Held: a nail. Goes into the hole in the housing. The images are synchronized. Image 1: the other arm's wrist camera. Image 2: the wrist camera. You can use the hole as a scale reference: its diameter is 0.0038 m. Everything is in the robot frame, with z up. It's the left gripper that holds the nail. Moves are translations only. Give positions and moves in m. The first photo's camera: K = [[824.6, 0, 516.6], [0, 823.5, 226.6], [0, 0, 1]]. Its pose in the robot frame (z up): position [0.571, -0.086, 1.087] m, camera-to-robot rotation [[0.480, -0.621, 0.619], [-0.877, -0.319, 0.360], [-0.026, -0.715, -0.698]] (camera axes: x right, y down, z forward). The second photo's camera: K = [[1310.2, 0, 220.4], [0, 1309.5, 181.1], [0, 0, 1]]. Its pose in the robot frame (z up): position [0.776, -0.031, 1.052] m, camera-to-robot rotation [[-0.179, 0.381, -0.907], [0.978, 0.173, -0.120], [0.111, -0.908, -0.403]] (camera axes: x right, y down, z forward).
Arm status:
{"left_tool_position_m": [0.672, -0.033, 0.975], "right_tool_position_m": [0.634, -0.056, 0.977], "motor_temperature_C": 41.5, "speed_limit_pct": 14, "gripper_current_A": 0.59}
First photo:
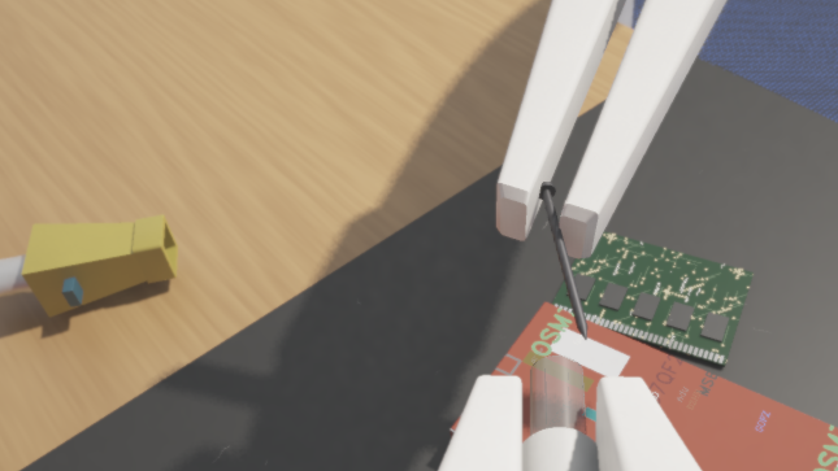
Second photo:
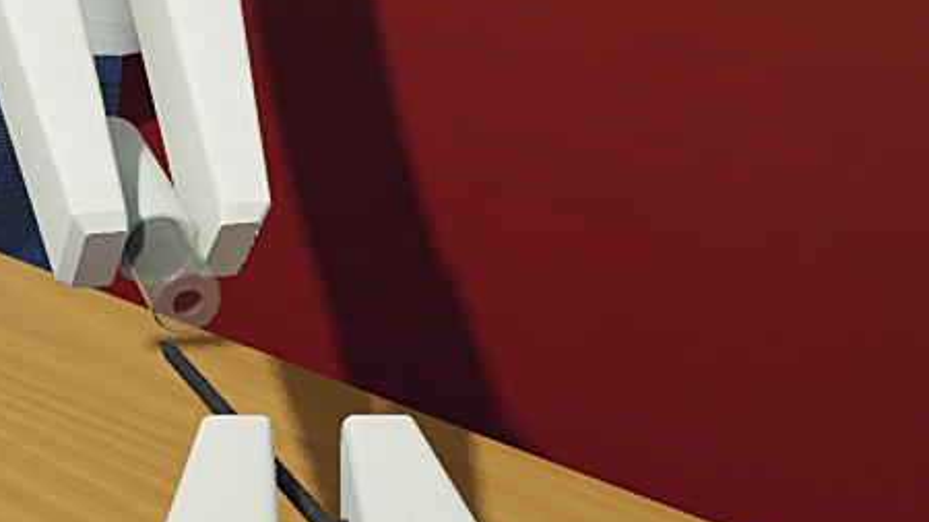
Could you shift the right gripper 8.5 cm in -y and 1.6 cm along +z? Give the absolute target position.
[0.634, -0.141, 0.993]
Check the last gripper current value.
0.59 A
